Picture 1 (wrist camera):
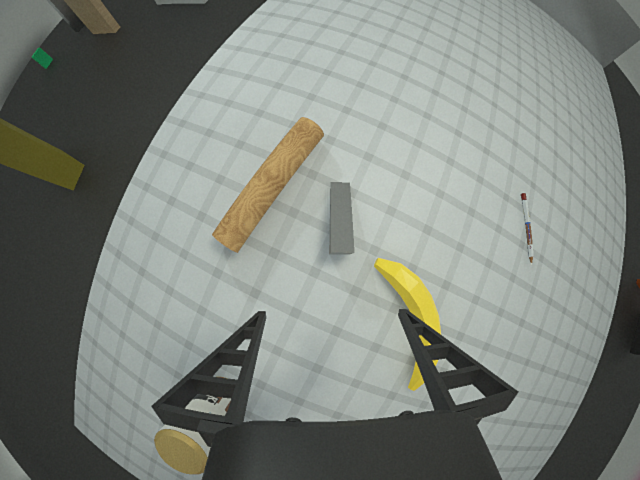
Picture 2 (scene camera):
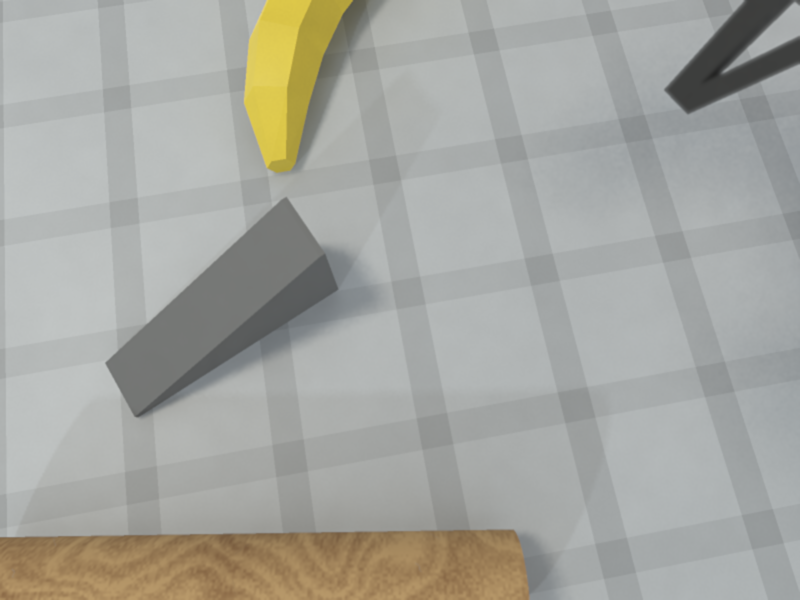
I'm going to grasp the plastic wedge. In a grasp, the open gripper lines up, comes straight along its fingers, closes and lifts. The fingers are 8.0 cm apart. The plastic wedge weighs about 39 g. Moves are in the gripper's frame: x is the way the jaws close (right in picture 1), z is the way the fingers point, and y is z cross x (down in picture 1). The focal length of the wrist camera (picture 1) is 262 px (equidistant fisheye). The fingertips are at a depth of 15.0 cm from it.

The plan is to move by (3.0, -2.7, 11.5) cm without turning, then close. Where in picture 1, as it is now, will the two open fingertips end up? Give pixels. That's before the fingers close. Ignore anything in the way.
(315, 219) and (396, 220)

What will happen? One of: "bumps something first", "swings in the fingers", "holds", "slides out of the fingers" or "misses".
misses

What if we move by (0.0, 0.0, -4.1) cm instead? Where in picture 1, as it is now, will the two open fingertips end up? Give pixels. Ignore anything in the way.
(253, 363) and (419, 358)

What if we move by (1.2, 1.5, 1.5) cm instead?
(288, 320) and (404, 316)

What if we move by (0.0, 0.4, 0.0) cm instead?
(266, 319) and (397, 317)

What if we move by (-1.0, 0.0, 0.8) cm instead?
(252, 306) and (379, 306)

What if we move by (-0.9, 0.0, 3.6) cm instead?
(261, 284) and (372, 284)

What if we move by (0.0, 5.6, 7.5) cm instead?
(284, 316) and (368, 315)

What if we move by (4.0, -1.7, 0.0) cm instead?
(334, 291) and (460, 285)

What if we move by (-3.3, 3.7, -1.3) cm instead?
(221, 368) and (344, 372)
